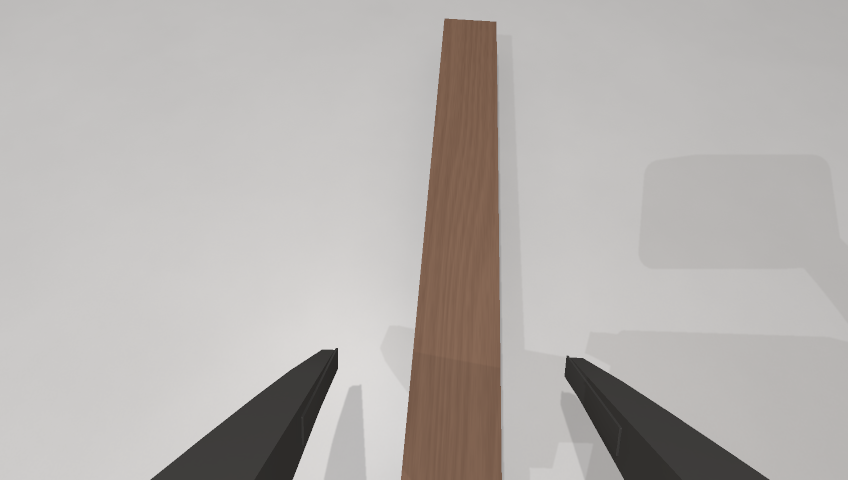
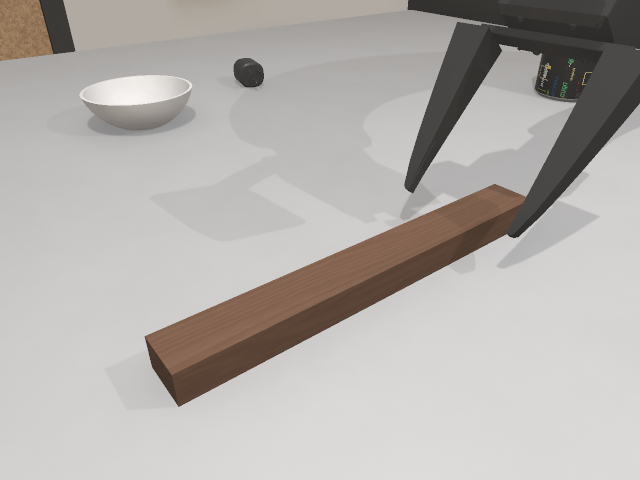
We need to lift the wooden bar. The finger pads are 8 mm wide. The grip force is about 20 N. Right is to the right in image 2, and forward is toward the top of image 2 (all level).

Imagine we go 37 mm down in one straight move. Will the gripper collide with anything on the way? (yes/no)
yes
